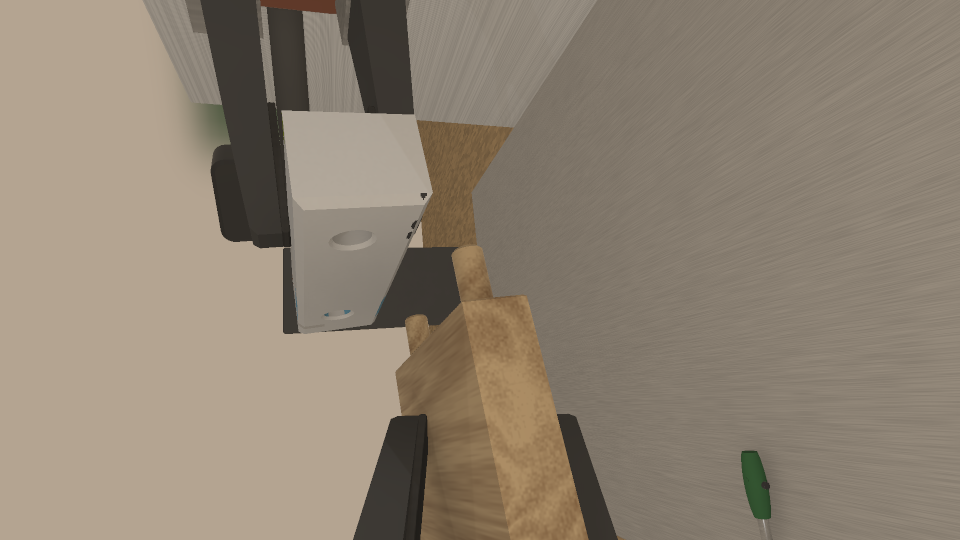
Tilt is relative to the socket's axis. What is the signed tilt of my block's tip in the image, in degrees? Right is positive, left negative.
2°
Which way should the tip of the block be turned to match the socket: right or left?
Left
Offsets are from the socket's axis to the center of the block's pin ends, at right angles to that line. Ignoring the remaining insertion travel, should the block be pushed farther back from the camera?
No.
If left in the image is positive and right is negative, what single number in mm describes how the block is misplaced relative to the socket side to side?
-19.1 mm
